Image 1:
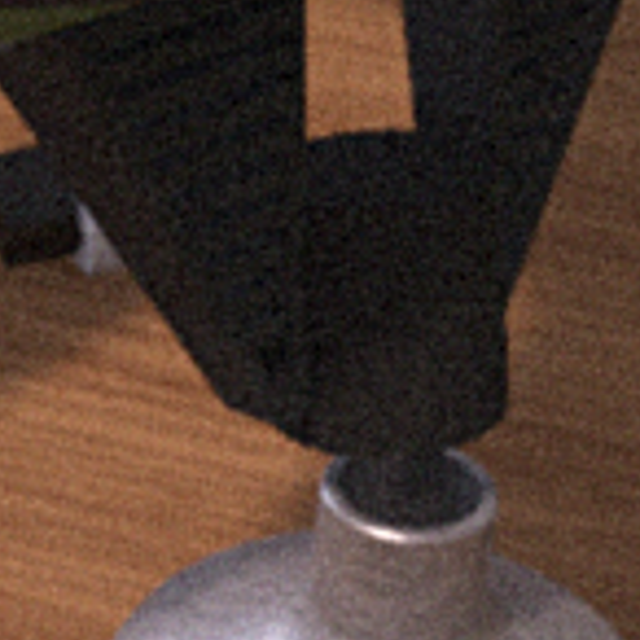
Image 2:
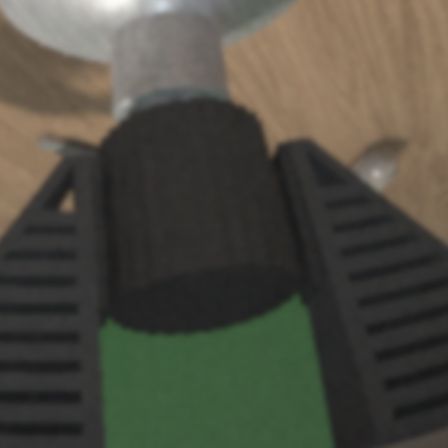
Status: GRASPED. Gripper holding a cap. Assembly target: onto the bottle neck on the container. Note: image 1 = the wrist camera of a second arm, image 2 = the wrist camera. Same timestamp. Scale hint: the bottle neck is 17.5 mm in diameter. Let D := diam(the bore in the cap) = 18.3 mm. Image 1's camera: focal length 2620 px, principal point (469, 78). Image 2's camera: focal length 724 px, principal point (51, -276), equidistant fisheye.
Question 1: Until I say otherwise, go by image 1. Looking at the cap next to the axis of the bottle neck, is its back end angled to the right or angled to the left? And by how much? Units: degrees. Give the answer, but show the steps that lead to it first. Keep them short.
Leading end at (389, 407)
20 mm back along its center line: (380, 214)
If it were straight, that would be at (411, 228)
The difference has a component of 32.7 px to the left
At about 10.58 px/mm, that's 32.7 / 10.58 = 3.1 mm
Its back end leans asin(3.1 / 20) = 9° that way, so its leading end points to the right
Answer: left, 9 degrees

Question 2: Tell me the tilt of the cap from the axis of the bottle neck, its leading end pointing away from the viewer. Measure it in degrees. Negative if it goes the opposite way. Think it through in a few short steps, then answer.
If it were straight, the cap would be seen about 58° from end-on
It's seen about 66° from end-on
Its back end leans 66 - 58 = 8° away from the viewer, so its leading end points toward the viewer
Answer: -8

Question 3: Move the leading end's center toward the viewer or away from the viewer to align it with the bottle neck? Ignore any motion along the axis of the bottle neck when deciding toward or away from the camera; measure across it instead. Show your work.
Image 1: leading end at (389, 407), bottle neck at (410, 486)
Image 2: leading end at (181, 146), bottle neck at (173, 113)
Let g be the gap along the axis, d the offset away from image 1's camera, and s the offset to the right in image 1
s ≈ -3.0 mm
In image 1 it looks 7.2 mm out along the axis: 0.83 g + 0.56 d = 7.2
In image 2 it looks 0.6 mm across the axis (right is positive): 0.88 d + 0.48 s = 0.6
Solving: g = 7.1 mm, d = 2.3 mm
Answer: toward

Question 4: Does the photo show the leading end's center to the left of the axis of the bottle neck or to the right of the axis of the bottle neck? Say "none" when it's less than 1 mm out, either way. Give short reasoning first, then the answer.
Leading end at (389, 407), bottle neck at (410, 486)
Gap along the axis ≈ 7.2 mm
Pushed straight on, it lands at (381, 469)
Its miss has a component of 30.6 px to the left
Scale that way ≈ 10.2 px/mm
Offset = 30.6 / 10.2 = 3.0 mm
Answer: left
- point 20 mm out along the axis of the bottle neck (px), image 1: (433, 310)
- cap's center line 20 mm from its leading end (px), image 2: (200, 271)
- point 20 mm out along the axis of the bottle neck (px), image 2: (185, 238)
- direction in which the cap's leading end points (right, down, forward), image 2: [0.00, -0.38, 0.93]
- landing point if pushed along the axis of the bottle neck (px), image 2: (176, 102)
